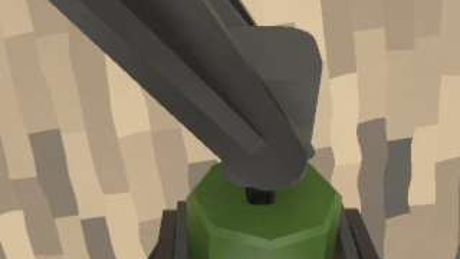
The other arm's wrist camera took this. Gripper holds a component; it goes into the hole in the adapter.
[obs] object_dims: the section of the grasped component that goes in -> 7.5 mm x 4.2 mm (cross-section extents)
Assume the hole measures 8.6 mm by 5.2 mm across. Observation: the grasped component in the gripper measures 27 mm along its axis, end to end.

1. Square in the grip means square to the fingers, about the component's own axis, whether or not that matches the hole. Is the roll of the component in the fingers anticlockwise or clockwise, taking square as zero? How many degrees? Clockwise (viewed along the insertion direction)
0°

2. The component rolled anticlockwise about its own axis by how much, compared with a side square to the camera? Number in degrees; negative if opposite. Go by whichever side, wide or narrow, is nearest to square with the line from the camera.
5

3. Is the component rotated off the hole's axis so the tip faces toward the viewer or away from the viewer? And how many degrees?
away, 3°

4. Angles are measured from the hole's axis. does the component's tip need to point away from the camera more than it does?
no

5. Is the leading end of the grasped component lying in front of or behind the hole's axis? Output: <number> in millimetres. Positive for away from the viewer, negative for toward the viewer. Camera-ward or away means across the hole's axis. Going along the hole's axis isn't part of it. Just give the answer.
0.1
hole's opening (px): (259, 190)
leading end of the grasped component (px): (261, 182)
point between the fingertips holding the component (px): (281, 136)
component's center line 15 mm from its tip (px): (265, 112)
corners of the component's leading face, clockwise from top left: (249, 169), (271, 169), (274, 195), (251, 195)
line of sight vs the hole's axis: 53°
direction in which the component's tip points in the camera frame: [0.01, 0.84, 0.54]
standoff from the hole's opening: 1.8 mm
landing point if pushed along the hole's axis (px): (261, 190)
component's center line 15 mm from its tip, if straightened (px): (264, 110)
